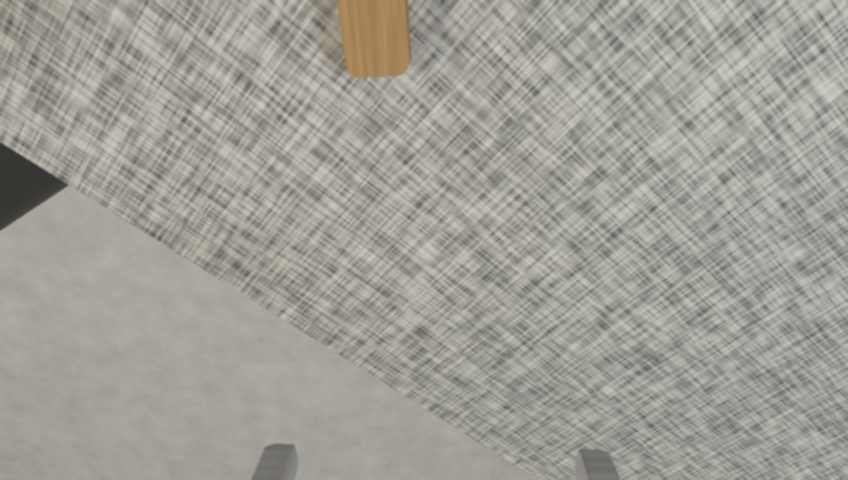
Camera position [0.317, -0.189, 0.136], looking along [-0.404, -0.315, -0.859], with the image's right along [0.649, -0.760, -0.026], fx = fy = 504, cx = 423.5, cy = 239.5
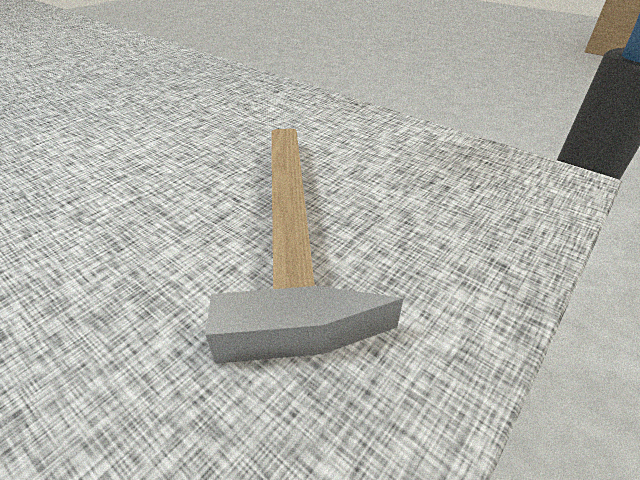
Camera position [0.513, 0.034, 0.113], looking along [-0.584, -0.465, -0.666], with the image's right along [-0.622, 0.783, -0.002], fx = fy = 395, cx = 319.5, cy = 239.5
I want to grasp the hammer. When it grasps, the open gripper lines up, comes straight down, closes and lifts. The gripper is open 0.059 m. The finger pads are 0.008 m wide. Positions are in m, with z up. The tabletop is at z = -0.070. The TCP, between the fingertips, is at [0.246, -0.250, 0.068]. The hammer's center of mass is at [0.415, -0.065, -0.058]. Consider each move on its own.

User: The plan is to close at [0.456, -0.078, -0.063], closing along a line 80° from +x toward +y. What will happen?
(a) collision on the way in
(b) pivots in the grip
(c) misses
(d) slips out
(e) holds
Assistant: d

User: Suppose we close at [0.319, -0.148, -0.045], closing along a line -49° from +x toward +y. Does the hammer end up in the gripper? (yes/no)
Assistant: no

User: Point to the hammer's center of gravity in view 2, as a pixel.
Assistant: [289, 303]
